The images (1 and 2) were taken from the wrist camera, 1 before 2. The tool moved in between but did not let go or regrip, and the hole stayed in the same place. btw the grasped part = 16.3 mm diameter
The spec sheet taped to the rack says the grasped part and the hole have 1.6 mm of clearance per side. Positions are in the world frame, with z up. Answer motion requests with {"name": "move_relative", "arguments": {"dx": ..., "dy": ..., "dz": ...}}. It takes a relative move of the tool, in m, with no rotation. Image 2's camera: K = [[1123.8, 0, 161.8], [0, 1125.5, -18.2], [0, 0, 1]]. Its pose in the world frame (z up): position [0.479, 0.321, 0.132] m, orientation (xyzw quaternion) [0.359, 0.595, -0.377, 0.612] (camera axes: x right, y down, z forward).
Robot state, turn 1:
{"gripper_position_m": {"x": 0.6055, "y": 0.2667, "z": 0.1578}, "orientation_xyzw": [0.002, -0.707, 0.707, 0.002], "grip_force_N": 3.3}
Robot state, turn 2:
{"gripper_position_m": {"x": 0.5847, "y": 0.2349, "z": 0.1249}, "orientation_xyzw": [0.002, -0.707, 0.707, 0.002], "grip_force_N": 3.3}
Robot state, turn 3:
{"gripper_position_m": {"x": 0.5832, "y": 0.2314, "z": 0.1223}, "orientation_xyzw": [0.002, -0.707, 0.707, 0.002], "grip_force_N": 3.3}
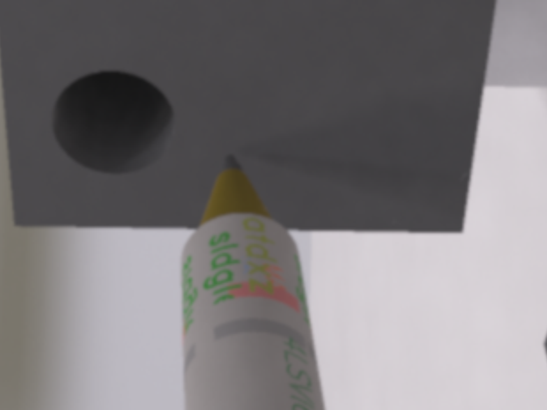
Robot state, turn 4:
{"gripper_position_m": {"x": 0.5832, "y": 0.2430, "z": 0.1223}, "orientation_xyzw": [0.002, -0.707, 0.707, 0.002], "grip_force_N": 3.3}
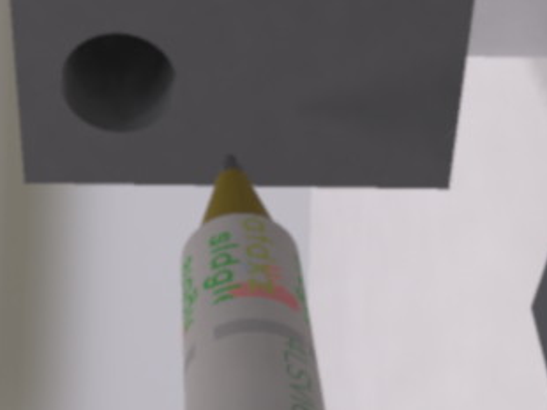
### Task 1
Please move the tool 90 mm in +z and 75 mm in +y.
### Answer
{"name": "move_relative", "arguments": {"dx": 0.0000, "dy": 0.0750, "dz": 0.0900}}

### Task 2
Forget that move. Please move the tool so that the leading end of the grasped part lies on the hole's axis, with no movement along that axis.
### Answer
{"name": "move_relative", "arguments": {"dx": -0.0049, "dy": 0.0000, "dz": 0.0183}}
